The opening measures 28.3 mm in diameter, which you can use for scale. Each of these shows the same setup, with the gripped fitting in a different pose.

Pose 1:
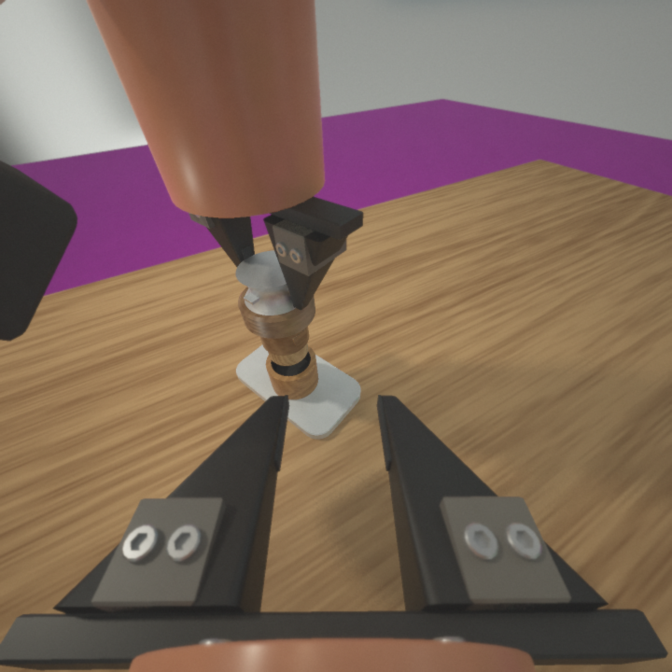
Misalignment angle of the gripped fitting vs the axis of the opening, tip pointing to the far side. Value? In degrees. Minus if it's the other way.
0
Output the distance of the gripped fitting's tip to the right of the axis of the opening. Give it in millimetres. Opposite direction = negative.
0.0
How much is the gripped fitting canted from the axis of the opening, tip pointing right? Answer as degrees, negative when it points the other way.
0
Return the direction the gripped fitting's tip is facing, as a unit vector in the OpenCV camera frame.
[0.03, 0.69, 0.72]

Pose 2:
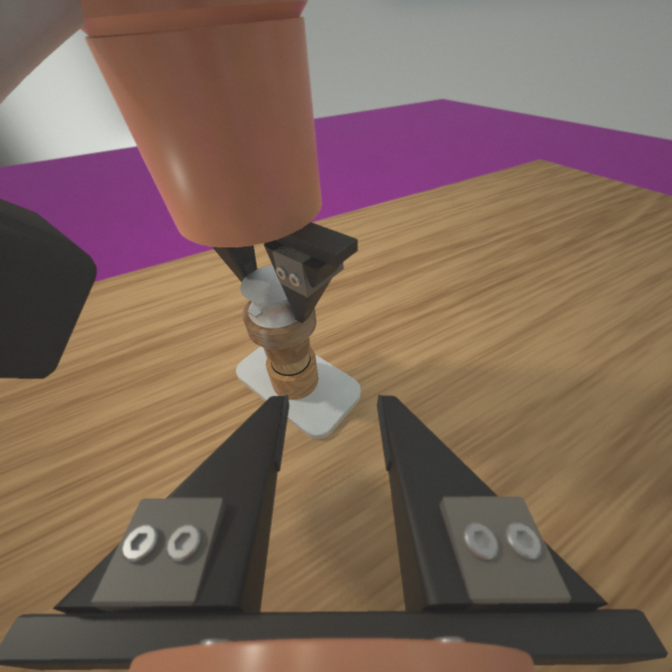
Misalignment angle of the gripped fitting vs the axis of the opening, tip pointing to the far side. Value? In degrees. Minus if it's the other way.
0
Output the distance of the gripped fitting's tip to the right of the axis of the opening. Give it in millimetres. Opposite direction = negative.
0.0
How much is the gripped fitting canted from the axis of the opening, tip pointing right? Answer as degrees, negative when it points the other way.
0
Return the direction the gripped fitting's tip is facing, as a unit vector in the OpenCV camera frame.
[0.04, 0.69, 0.72]

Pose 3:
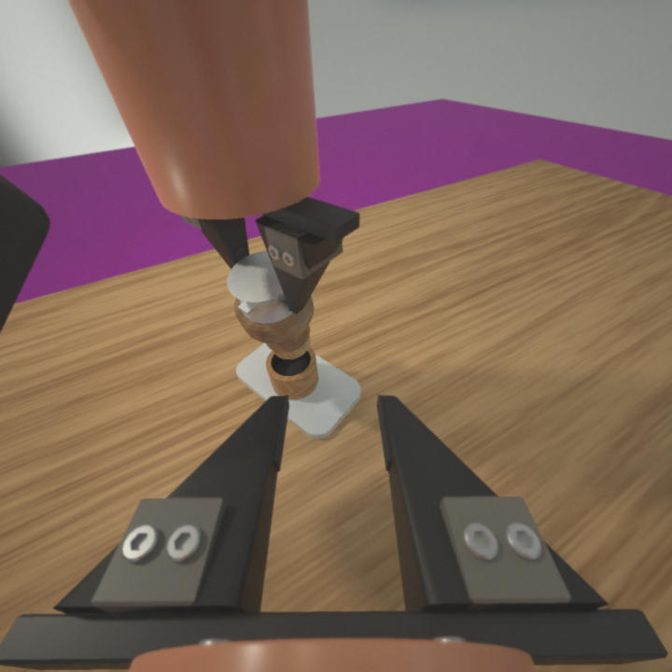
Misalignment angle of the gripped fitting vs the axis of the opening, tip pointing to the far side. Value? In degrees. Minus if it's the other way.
10
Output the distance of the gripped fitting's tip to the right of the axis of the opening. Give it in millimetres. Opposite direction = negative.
3.1
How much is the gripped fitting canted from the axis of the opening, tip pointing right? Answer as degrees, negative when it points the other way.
7
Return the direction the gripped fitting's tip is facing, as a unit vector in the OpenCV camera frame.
[0.10, 0.53, 0.84]

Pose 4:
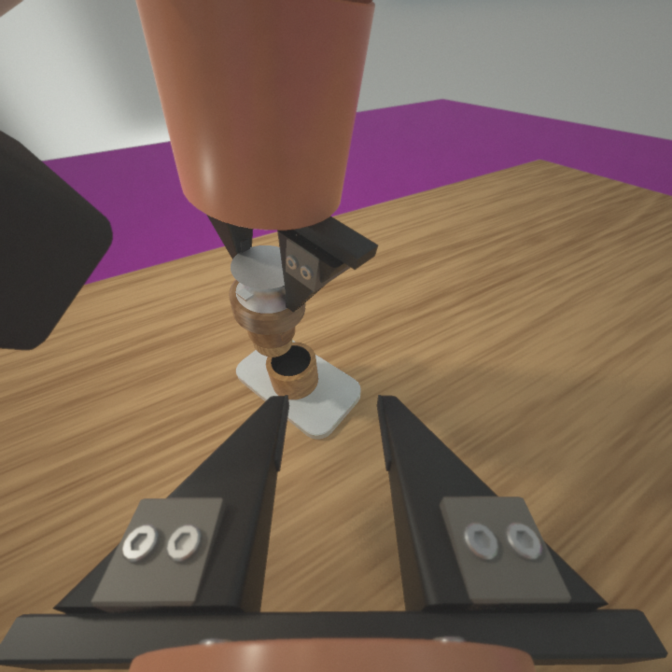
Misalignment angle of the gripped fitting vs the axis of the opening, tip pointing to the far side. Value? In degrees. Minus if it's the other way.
8
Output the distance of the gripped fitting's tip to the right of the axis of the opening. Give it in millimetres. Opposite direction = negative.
-9.0
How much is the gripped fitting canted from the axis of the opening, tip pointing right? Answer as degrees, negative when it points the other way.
-6
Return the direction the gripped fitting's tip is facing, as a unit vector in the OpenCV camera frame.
[-0.11, 0.61, 0.79]

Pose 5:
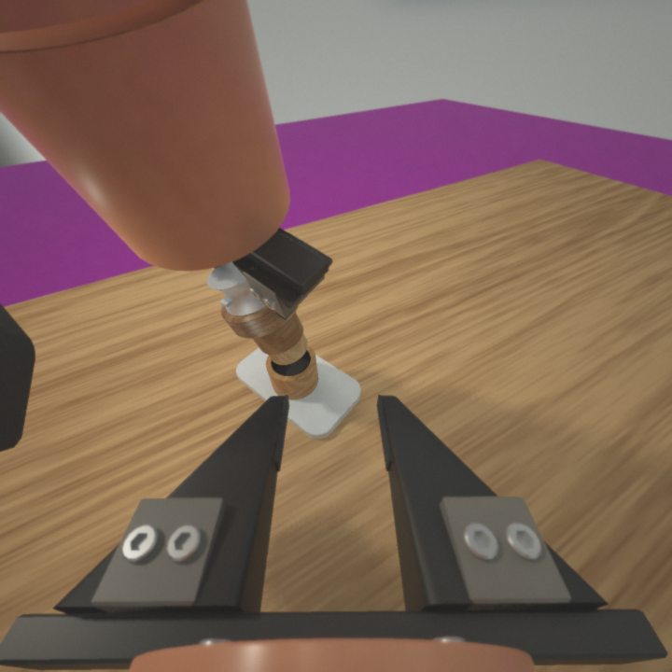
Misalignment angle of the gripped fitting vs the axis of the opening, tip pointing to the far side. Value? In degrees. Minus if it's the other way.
-5
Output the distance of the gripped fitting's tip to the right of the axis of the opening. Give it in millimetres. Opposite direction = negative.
0.8
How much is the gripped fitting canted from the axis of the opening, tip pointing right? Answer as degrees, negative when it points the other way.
14
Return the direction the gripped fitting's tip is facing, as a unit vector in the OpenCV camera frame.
[0.30, 0.67, 0.68]

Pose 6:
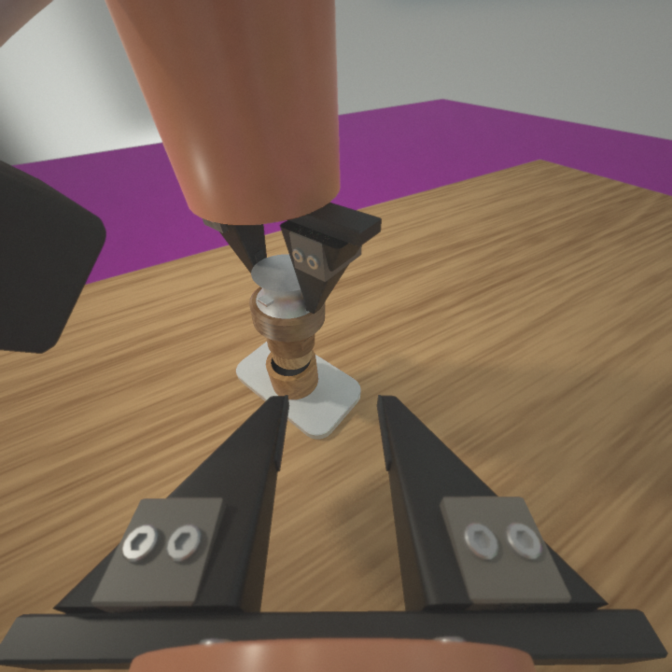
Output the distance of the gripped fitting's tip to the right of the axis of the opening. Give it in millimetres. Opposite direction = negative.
2.0
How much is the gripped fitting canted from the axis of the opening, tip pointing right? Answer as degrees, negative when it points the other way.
-5
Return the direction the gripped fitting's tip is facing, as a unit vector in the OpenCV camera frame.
[-0.05, 0.70, 0.71]

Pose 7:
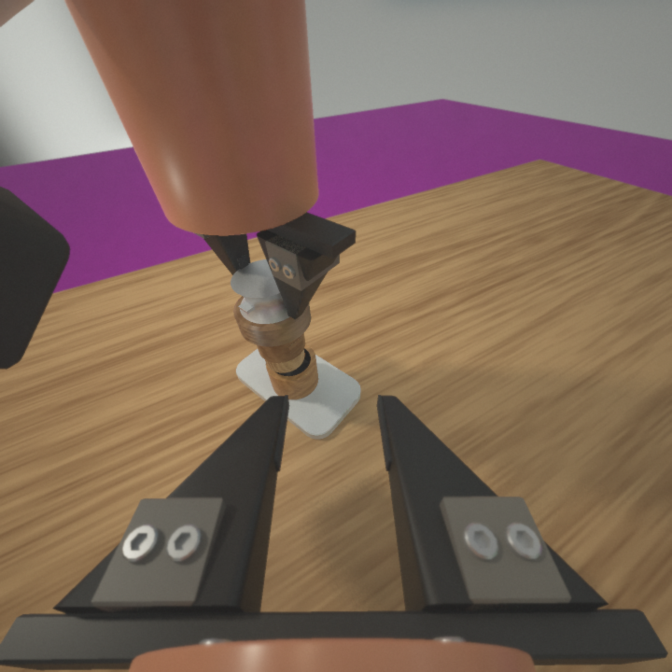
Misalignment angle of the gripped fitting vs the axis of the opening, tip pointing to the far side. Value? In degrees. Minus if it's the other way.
-1
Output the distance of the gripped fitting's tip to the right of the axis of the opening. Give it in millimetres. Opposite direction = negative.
-3.4
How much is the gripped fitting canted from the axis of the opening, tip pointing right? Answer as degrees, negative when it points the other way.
0
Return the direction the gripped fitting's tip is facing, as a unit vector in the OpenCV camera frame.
[0.04, 0.69, 0.72]

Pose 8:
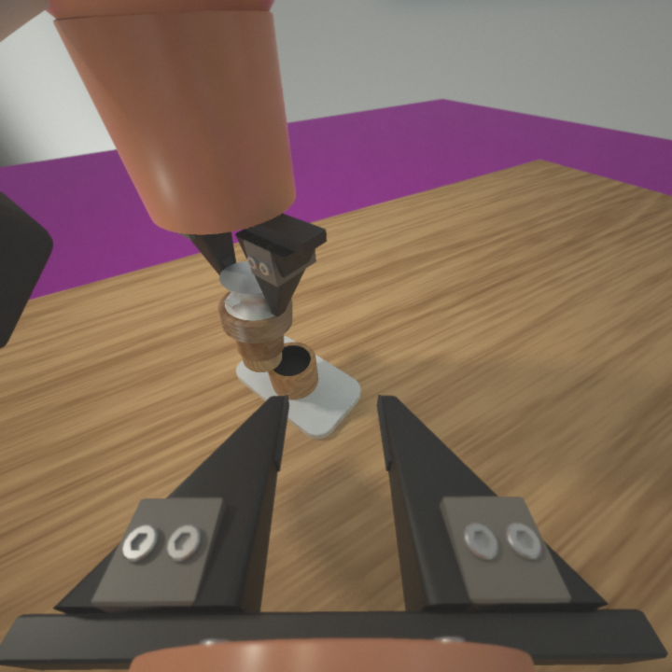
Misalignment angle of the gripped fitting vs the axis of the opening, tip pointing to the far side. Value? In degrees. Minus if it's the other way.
-2
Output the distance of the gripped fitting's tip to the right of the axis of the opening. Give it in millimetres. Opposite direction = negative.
-19.0
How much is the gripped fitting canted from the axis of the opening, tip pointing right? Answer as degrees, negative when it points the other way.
-8
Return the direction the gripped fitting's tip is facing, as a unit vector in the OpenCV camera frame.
[-0.08, 0.74, 0.67]
